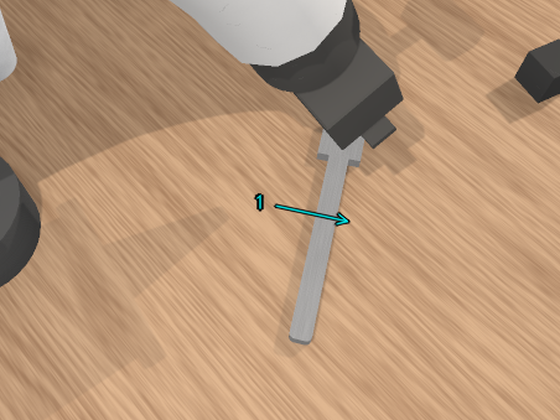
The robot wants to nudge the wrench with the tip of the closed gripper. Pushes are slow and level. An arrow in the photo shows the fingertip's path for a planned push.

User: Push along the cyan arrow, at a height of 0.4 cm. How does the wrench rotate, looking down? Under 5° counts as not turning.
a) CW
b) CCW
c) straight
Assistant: b
